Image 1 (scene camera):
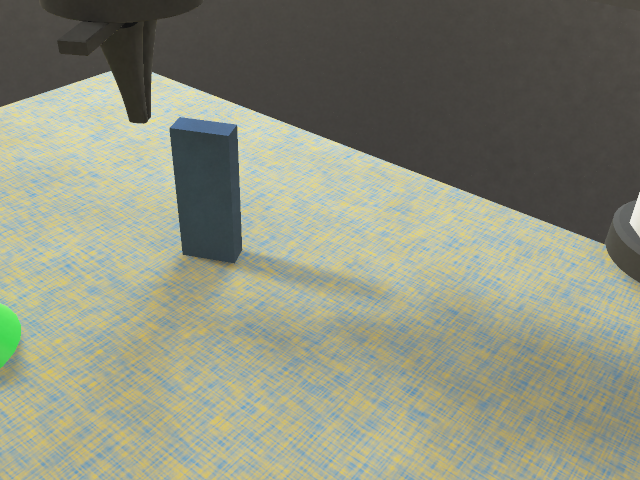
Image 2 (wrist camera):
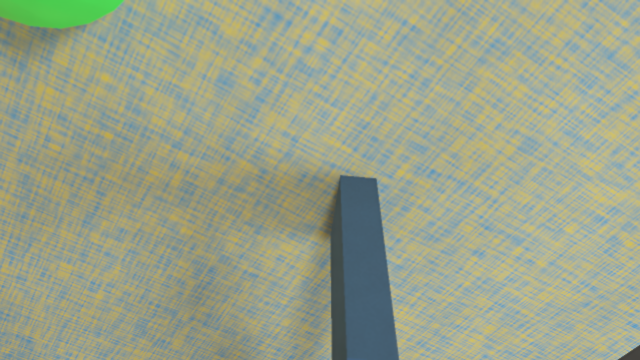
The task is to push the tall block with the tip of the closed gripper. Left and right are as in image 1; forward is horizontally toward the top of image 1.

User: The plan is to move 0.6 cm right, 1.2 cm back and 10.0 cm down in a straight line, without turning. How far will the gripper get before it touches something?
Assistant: About 6.4 cm
